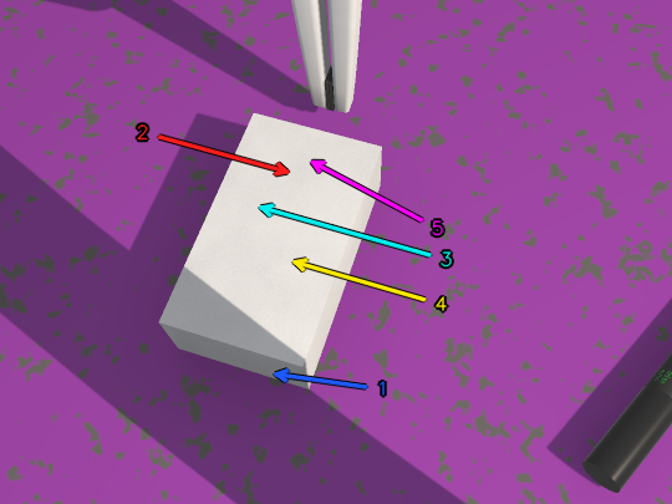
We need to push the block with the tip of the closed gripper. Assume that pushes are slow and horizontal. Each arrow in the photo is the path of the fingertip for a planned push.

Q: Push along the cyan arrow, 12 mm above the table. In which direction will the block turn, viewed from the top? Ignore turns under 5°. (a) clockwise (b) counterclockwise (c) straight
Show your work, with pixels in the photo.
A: The push goes from (429, 254) to (261, 207).
In the photo, it goes mostly left.
The center of mass is at (280, 247). Projected to the push's height, it's at (281, 251).
The push's line passes above the center of mass.
Pushing left, above the center of mass, turns it counterclockwise.
Answer: b
